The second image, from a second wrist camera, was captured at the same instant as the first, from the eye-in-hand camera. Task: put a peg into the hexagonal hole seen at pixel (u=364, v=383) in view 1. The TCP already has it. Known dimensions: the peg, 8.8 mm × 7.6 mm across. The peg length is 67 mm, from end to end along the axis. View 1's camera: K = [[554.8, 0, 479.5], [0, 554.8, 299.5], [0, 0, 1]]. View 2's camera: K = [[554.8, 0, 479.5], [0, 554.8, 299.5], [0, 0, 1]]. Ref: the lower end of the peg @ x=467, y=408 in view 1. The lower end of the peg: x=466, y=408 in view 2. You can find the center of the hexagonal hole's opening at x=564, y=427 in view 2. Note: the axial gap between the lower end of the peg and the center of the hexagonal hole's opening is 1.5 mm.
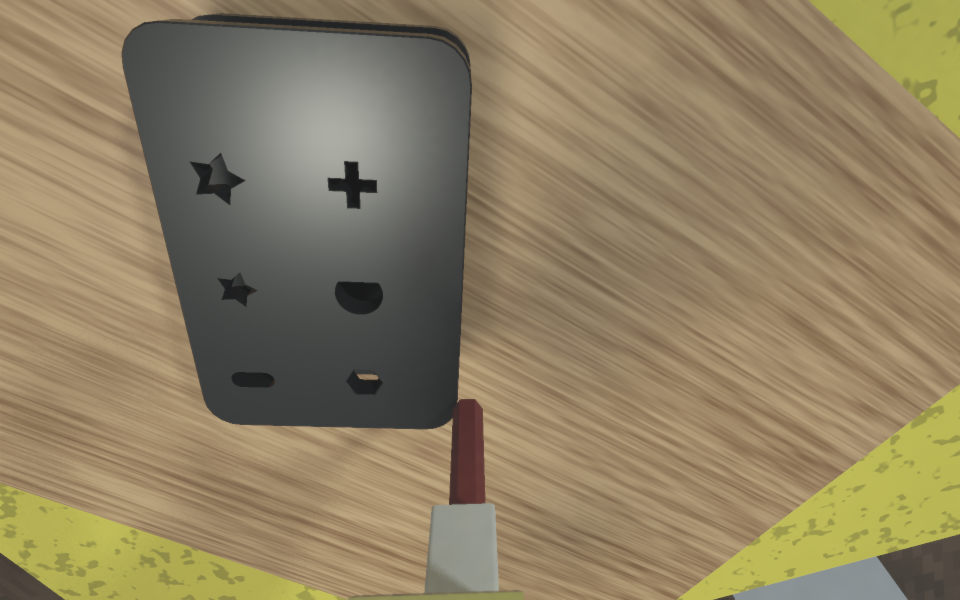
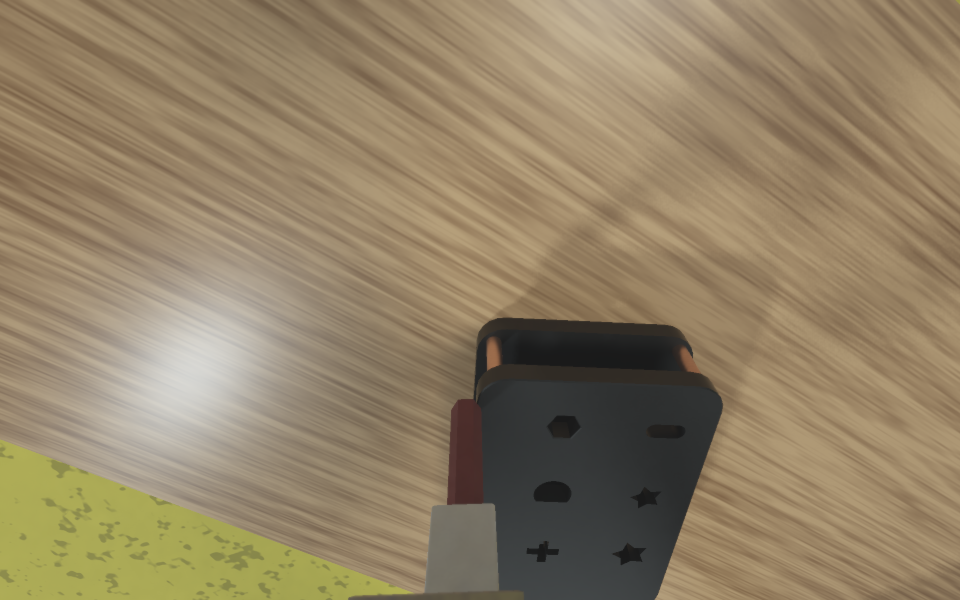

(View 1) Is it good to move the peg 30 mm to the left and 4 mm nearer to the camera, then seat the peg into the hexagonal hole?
No. Twist the peg 5.0° clockwise, as seen from its rear end. Then make that move, and push it straight in.
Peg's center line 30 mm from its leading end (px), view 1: x=467, y=490
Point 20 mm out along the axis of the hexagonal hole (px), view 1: x=352, y=432
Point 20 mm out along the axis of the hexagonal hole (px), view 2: x=574, y=478
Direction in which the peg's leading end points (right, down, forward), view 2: [-0.01, -0.49, 0.87]
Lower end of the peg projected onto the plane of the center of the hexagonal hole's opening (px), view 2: x=466, y=405
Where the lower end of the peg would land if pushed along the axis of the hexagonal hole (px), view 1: x=467, y=405
